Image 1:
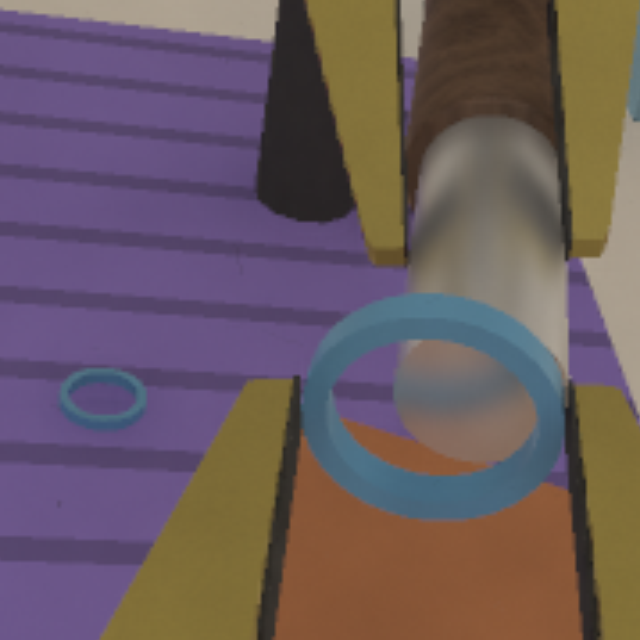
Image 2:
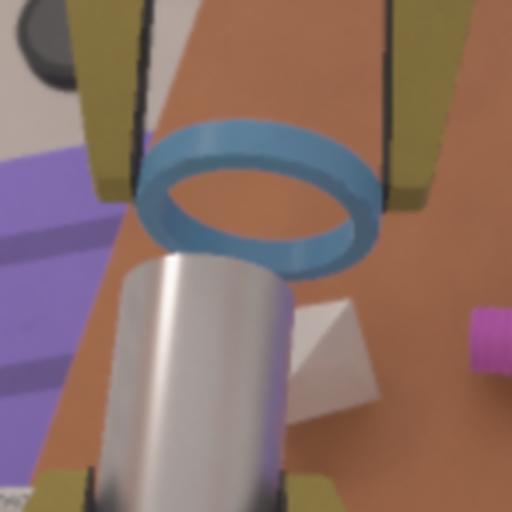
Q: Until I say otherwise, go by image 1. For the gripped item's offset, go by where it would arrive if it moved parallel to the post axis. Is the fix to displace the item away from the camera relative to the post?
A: Yes

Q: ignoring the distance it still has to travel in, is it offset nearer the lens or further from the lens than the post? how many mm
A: nearer the lens, 5 mm

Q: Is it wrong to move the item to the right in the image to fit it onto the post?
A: No

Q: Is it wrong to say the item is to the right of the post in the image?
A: Yes

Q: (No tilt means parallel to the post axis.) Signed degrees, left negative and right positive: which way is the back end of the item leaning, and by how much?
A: -3°

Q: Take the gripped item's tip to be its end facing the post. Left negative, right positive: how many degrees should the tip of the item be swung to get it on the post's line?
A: -3°

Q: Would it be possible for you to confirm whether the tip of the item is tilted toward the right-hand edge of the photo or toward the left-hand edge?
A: It is tilted toward the right-hand edge.
